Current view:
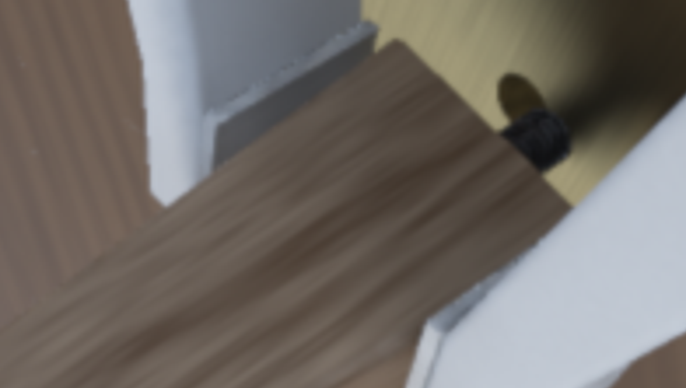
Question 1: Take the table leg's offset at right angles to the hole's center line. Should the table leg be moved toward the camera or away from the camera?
away from the camera
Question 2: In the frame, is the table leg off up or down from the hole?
down
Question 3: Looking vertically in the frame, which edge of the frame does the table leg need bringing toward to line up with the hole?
The top edge
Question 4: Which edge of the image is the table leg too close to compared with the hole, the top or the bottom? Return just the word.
bottom
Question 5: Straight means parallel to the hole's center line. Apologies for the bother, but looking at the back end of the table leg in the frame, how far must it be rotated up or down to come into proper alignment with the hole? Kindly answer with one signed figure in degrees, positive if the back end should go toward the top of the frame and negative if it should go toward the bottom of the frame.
+2°
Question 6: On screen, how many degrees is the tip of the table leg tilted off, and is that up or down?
2°, up
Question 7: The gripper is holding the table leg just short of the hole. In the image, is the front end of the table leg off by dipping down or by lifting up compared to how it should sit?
up
